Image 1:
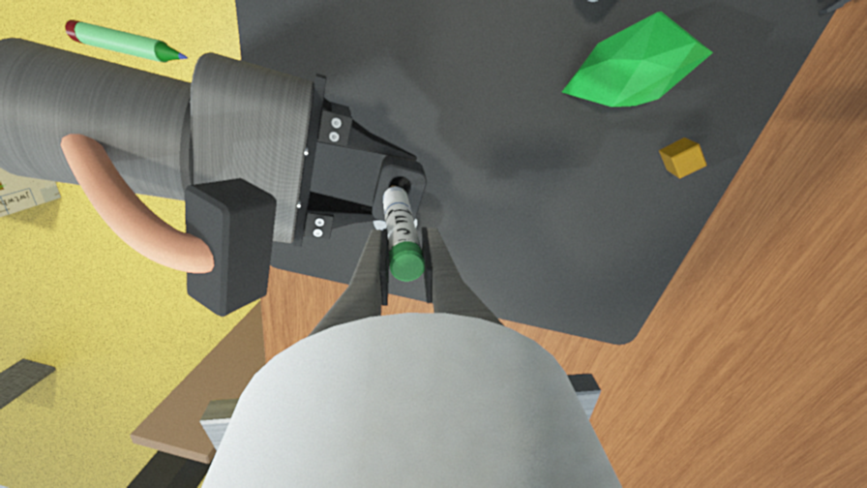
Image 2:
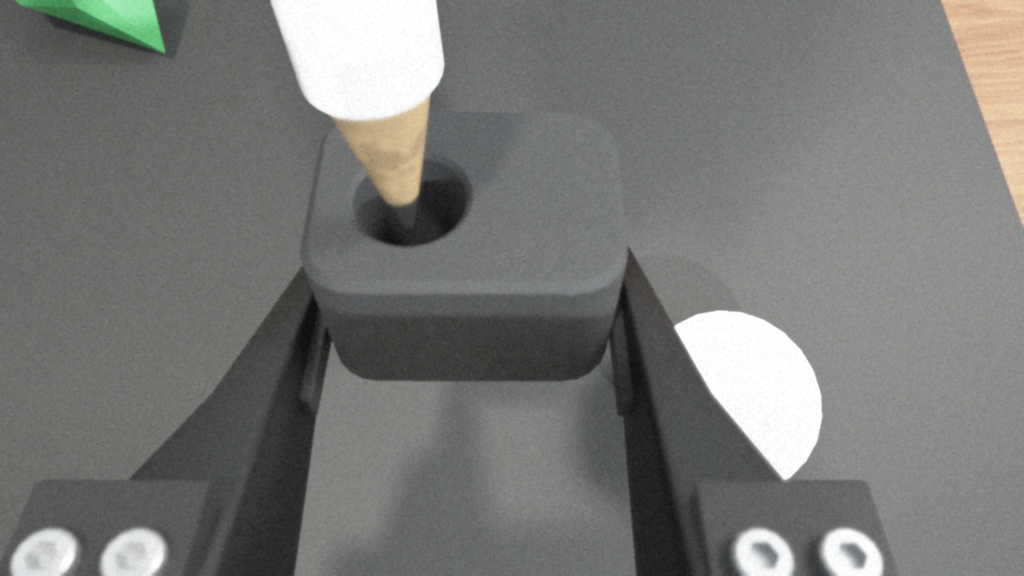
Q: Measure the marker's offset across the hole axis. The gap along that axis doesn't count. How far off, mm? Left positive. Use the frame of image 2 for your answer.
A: 0.7 mm

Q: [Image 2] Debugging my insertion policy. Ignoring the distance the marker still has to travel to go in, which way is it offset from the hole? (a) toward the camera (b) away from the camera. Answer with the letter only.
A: a

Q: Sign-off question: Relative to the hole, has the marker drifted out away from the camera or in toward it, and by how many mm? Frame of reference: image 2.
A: In toward the camera, 4.6 mm

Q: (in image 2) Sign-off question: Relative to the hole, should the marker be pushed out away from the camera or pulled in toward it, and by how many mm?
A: Out away from the camera, 4.6 mm

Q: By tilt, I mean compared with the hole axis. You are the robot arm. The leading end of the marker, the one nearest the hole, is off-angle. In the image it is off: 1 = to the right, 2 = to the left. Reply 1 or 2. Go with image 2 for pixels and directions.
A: 1

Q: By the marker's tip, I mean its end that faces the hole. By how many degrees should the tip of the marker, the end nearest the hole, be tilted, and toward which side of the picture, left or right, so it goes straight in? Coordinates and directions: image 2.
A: 2° to the left

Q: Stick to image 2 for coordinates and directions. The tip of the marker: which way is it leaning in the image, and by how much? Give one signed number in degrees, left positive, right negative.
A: -2°

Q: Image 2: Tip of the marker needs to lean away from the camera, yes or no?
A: Yes
